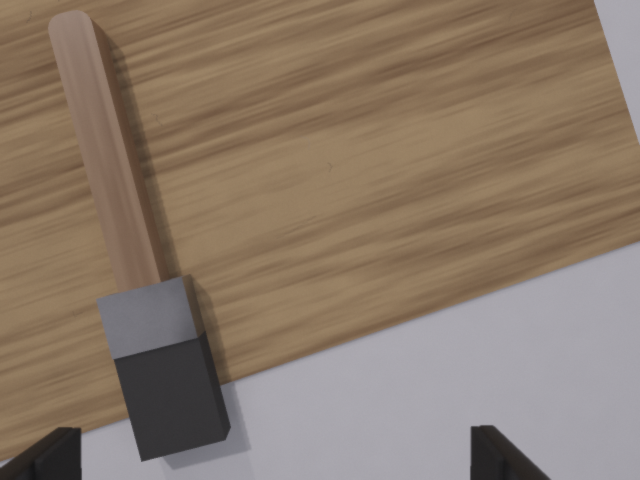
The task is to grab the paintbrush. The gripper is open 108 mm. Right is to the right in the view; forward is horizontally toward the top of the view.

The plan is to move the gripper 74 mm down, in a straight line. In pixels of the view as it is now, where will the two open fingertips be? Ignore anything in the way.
(170, 369) and (410, 368)

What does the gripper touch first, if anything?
The paintbrush
